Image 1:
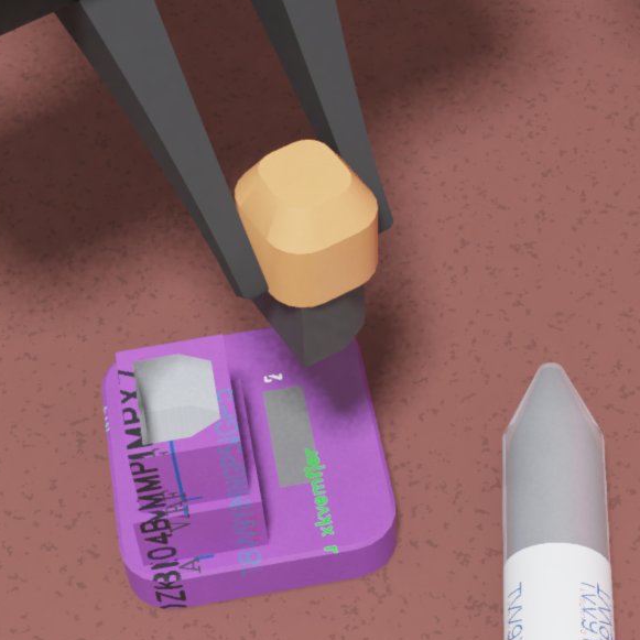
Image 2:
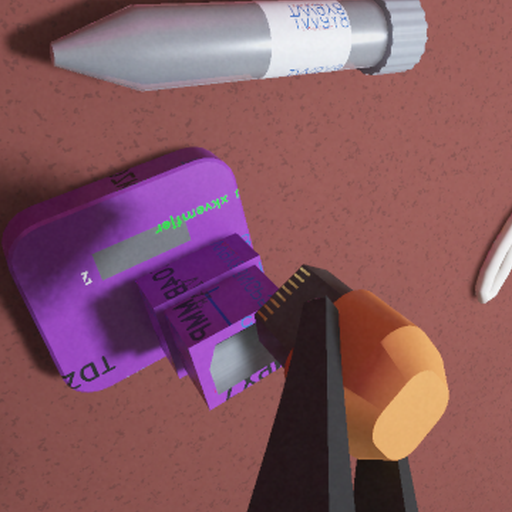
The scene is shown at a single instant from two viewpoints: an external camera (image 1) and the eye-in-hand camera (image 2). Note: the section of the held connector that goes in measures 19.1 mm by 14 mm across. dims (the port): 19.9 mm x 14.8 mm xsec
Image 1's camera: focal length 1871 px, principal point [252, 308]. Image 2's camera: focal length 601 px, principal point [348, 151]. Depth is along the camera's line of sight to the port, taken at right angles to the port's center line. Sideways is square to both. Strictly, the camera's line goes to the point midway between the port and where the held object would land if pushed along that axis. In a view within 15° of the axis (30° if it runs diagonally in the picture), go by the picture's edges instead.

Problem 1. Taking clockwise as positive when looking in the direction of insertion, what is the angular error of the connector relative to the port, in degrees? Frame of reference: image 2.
-22.2°
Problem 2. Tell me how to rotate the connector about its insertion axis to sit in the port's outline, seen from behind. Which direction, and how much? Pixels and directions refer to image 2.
Clockwise, 22.2 degrees
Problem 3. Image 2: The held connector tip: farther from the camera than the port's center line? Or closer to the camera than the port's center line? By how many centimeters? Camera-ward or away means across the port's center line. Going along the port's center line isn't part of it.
2.29 cm closer
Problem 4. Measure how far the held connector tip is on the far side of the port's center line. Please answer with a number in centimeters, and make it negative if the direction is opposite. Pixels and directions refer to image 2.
-2.29
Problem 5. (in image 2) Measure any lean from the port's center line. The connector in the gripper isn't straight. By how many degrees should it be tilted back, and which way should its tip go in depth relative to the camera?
2.4°, tip toward the camera
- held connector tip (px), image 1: [310, 316]
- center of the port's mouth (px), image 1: [176, 396]
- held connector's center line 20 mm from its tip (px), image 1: [307, 240]
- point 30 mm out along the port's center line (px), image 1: [154, 292]
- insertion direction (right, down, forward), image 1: [0.10, 0.64, 0.76]
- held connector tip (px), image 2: [296, 307]
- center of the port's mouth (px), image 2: [248, 352]
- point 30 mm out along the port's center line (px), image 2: [311, 433]
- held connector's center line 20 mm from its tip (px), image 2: [353, 360]
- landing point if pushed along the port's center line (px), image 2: [246, 257]
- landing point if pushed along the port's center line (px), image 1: [319, 395]
